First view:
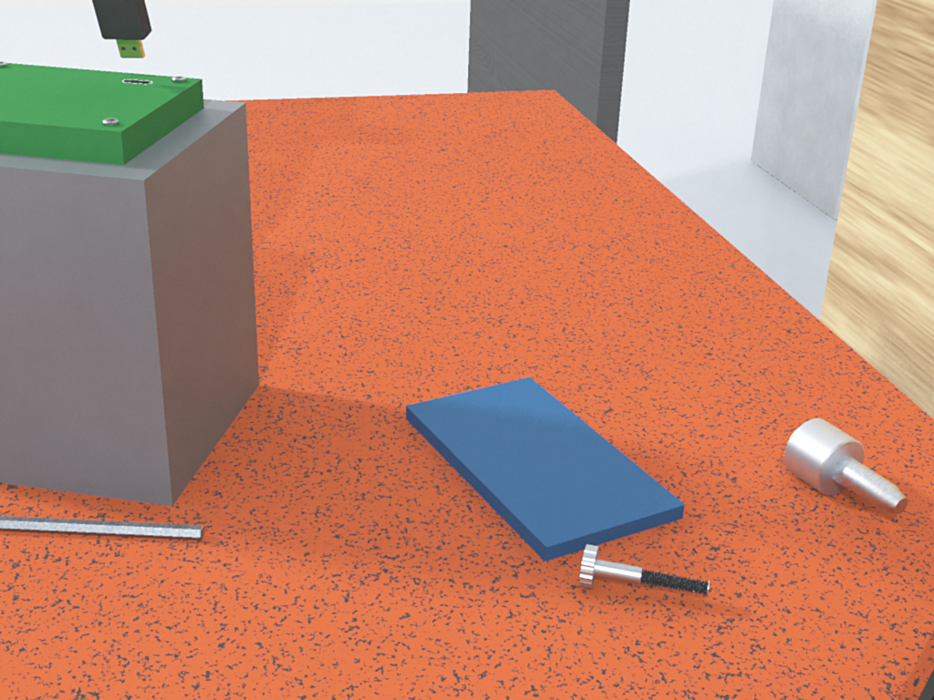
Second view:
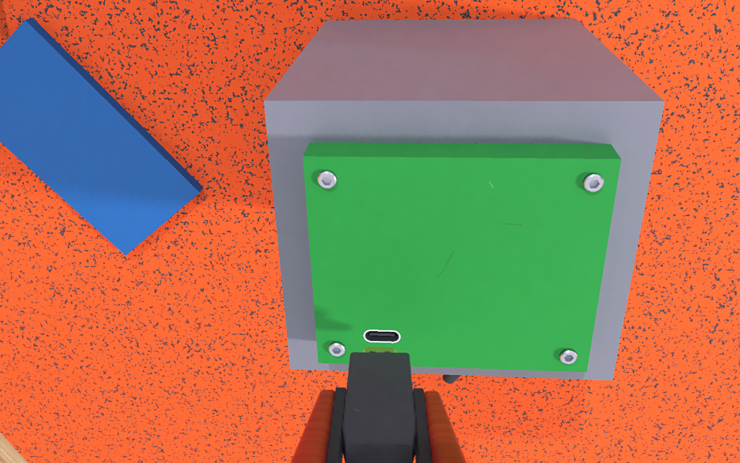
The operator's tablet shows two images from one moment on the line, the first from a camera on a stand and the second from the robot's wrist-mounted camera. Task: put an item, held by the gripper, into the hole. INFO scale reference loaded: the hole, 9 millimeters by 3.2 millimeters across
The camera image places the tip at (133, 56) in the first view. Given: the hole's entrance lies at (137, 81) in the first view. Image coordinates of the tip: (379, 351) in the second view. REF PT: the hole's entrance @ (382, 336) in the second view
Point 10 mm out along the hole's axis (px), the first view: (134, 49)
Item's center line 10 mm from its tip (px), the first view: (125, 26)
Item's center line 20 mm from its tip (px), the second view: (379, 389)
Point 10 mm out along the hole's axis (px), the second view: (379, 360)
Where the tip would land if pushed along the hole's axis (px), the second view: (382, 332)
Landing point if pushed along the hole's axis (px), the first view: (135, 82)

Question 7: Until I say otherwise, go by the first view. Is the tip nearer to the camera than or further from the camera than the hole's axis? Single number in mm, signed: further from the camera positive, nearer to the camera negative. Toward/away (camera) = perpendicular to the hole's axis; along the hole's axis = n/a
-1.2

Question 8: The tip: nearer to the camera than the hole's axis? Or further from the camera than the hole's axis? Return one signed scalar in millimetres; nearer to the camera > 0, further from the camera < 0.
+1.2

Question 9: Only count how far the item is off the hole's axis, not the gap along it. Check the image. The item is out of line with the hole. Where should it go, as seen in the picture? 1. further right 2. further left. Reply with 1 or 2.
1

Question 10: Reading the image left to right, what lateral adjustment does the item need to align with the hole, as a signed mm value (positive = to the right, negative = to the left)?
+0.6 mm

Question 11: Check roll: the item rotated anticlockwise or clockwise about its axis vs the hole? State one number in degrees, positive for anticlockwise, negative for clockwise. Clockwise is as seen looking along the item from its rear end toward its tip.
-0.9

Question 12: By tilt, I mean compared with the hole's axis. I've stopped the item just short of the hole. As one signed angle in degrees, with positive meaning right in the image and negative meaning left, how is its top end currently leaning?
-8.9°

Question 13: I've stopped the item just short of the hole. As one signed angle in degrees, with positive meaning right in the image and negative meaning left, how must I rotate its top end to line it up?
8.9°

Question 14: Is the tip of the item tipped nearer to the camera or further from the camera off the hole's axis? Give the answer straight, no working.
Further

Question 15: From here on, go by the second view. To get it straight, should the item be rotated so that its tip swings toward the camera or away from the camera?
Toward the camera

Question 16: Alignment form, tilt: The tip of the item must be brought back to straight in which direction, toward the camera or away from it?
The tip must be brought back 13.0° toward the camera.
